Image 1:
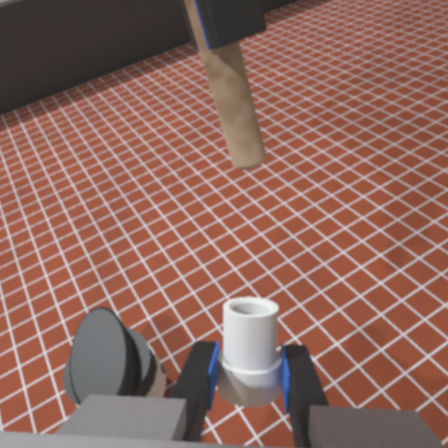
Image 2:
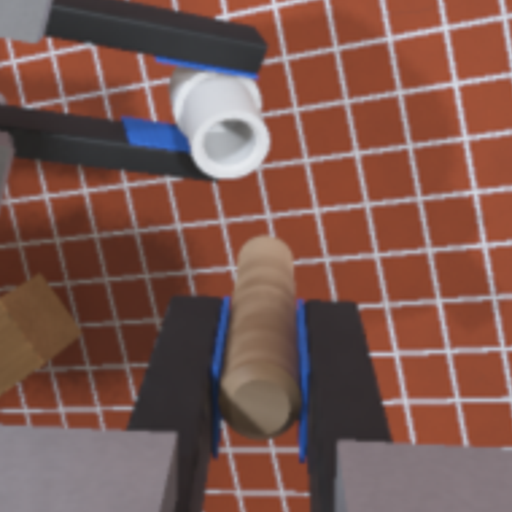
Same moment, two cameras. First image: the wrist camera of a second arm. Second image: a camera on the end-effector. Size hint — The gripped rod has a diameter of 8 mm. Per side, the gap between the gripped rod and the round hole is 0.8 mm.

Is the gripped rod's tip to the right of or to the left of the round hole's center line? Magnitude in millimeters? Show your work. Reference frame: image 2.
Tip at [265, 260], round hole at [230, 145]
Gap along the axis ≈ 35.4 mm
Pushed straight in, it lands at [225, 141]
Its miss has a component of 4.1 px to the left
Scale that way ≈ 5.51 px/mm
Offset = 4.1 / 5.51 = 0.7 mm
=> left, 0.7 mm
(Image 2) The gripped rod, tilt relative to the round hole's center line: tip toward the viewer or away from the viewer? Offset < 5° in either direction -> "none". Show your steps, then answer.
Tip at [265, 260]
30 mm back along its center line: [262, 338]
If it were straight, that would be at [317, 413]
The difference has a component of 72.6 px toward the viewer
At about 6.12 px/mm, that's 72.6 / 6.12 = 11.9 mm
Its back end leans asin(11.9 / 30) = 23° that way, so its tip points away from the viewer
=> away
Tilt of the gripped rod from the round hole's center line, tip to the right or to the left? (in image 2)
right
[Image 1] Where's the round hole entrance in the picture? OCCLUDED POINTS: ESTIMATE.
[250, 306]
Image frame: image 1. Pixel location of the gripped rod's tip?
[250, 164]
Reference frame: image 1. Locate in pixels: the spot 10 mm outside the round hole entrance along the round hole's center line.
[251, 269]
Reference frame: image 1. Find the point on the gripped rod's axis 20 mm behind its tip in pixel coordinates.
[226, 72]
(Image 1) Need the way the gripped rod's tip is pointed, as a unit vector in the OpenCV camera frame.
[0.29, 0.80, 0.52]
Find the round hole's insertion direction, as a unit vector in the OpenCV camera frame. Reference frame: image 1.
[0.00, 0.96, 0.27]
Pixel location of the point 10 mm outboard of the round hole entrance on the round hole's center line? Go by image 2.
[240, 174]
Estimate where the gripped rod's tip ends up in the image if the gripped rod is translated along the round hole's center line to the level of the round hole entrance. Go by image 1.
[248, 308]
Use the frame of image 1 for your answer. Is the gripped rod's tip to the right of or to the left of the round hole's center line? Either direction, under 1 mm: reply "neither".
neither
